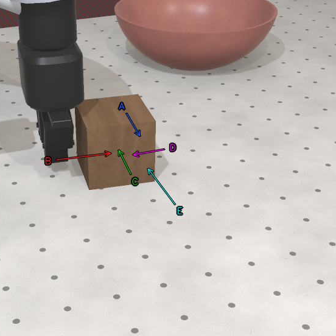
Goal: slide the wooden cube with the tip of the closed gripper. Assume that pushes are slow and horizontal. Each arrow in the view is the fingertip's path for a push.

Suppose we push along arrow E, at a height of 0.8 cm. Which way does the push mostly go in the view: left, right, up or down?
up

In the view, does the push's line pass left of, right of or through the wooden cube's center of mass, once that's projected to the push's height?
Right of it

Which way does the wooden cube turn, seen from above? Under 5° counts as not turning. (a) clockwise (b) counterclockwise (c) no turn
b
